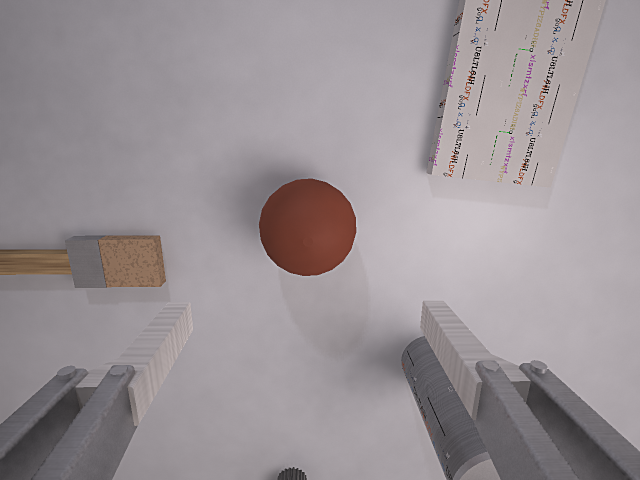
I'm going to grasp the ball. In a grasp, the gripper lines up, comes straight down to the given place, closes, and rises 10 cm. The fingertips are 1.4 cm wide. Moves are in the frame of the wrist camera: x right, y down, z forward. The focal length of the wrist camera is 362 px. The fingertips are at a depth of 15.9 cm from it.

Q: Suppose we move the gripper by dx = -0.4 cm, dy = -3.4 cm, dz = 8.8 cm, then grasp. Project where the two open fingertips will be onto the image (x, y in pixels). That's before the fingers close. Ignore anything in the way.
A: (231, 239) and (380, 239)

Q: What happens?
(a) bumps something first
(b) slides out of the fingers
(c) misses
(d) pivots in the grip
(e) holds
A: b

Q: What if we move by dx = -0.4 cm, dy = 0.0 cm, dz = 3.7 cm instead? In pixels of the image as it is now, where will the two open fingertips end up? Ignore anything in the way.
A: (208, 301) and (395, 300)

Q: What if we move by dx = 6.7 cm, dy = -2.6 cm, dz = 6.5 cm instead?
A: (338, 252) and (499, 252)
